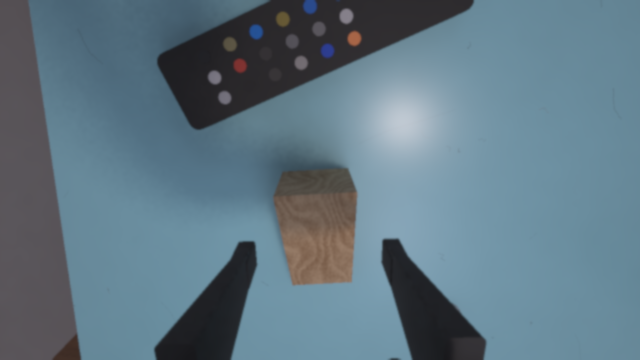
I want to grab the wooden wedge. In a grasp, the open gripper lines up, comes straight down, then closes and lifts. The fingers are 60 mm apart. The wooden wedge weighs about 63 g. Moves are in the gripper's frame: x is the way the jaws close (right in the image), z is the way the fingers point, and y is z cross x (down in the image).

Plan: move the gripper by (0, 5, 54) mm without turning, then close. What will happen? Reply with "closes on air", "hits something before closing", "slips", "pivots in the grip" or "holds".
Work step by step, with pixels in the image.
Open fingertips: (271, 216) and (364, 215)
Their height above the table: 18 mm
Way in: clear.
The fingers overlap it by 22 mm from their tips.
Width at the pads: 44 mm
Once gripped, the pads press on it head-on.
Weight: about 63 g
Center of mass: (318, 222), 5 mm horizontally from the middle of where it's gripped
The pads can hold that.
Answer: holds
